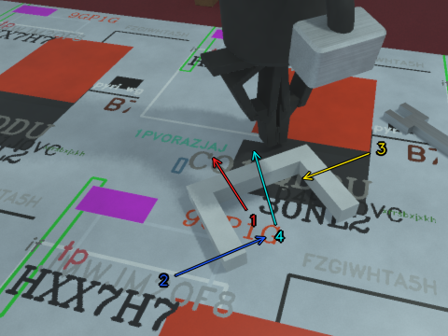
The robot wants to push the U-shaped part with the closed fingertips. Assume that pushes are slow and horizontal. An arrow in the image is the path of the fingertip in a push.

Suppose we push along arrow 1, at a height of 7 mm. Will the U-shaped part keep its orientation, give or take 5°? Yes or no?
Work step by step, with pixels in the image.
The push goes from (246, 209) to (213, 158).
In the image, it goes mostly up.
The center of mass is at (265, 192).
The push's line passes left of the center of mass.
Pushing up, left of the center of mass, turns it clockwise.
Answer: No
